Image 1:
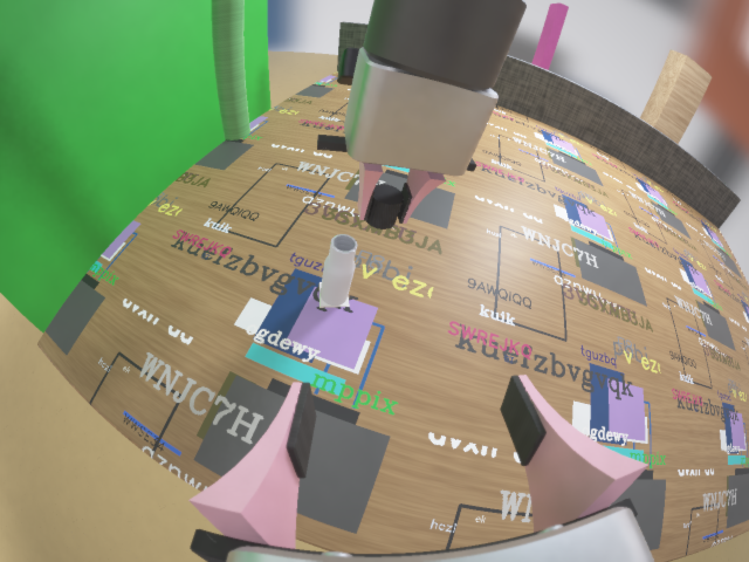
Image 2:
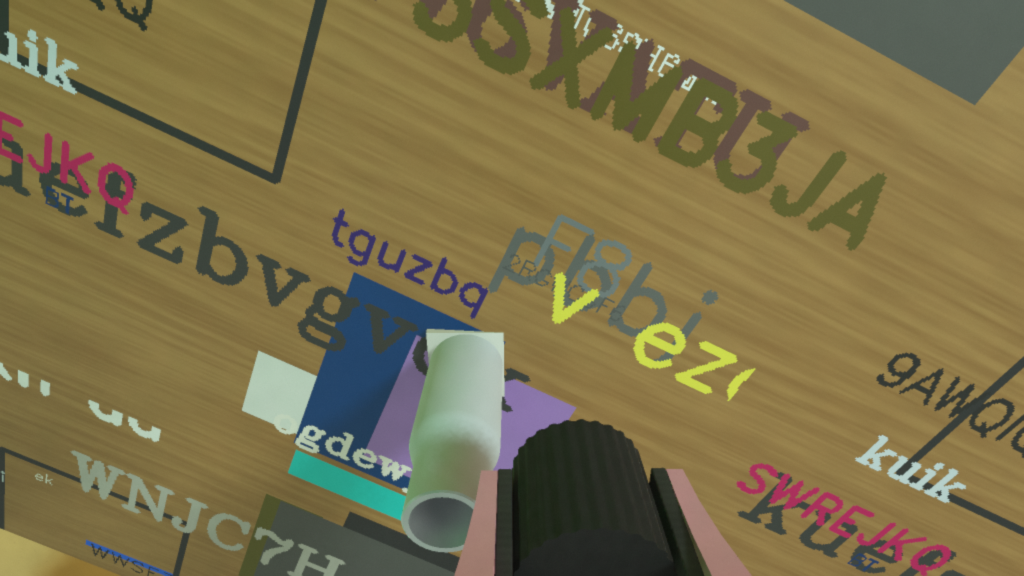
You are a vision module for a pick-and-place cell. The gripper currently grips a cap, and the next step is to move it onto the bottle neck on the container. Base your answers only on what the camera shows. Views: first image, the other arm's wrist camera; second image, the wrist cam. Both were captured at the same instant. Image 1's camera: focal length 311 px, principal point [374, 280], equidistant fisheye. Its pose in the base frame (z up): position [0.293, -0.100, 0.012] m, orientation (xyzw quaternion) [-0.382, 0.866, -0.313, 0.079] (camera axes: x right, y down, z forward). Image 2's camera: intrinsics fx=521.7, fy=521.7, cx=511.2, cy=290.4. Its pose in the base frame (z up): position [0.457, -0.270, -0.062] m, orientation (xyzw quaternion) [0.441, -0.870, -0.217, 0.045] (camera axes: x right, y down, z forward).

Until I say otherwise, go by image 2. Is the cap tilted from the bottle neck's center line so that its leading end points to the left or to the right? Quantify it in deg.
0.0°
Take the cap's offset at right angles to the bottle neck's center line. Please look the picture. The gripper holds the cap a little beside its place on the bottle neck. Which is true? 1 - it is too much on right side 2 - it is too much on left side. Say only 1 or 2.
1
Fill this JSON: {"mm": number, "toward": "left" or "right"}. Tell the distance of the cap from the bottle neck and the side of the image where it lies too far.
{"mm": 25.3, "toward": "right"}
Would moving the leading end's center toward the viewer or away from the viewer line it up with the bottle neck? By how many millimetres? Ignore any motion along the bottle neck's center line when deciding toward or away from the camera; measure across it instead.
away, 20.9 mm
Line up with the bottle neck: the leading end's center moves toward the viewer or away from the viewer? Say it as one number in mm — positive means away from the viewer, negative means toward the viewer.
20.9
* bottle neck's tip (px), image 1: [344, 243]
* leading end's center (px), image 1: [379, 218]
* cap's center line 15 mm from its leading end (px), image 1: [384, 202]
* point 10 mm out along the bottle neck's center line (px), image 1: [346, 232]
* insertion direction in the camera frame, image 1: [-0.21, 0.60, 0.77]
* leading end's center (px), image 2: [576, 471]
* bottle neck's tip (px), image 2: [444, 523]
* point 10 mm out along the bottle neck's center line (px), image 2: [437, 566]
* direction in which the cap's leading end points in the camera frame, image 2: [0.00, -0.42, 0.91]
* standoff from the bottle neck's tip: 6.6 mm
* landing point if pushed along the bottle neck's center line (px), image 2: [572, 445]
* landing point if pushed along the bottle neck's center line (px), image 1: [377, 225]
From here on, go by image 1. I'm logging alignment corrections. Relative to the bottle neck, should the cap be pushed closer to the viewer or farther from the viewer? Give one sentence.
It should be pushed closer to the viewer.
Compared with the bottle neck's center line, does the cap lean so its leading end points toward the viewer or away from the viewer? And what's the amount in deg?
0.0°
